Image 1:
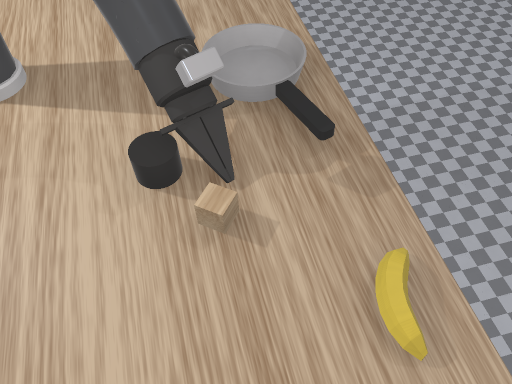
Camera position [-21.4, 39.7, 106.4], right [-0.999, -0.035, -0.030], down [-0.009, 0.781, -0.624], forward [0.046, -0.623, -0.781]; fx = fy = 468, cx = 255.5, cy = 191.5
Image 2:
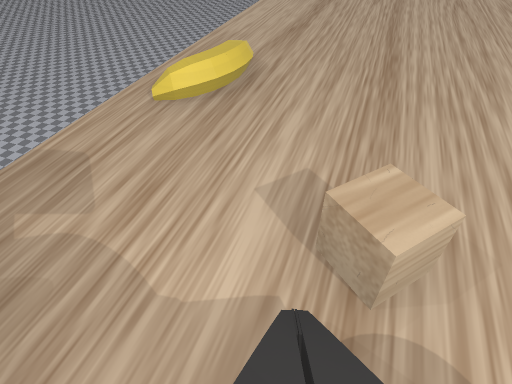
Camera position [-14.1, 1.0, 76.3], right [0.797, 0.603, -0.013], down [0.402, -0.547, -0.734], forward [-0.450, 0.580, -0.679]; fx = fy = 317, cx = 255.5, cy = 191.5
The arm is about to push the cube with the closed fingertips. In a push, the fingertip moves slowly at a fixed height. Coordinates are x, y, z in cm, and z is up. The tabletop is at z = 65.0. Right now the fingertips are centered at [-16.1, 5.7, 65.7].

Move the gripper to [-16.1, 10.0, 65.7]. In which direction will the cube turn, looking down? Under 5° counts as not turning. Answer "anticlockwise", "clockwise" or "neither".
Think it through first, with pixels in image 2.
The push goes from [293, 319] to [348, 240].
In image 2, it goes mostly up.
The center of mass is at [380, 233]. Projected to the push's height, it's at [374, 249].
The push's line passes left of the center of mass.
Pushing up, left of the center of mass, turns it clockwise.
Answer: clockwise

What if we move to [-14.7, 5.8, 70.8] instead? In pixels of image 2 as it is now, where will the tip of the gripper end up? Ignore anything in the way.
[372, 245]
